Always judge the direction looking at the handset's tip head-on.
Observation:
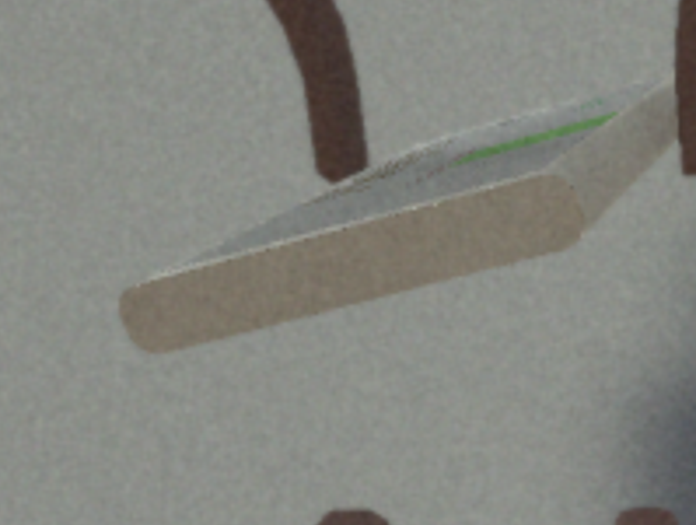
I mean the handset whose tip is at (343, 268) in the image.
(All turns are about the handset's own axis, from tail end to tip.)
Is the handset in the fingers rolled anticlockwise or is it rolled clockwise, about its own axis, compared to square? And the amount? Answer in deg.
anticlockwise, 12°
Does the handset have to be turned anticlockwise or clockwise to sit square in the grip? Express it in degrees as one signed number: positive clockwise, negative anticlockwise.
12
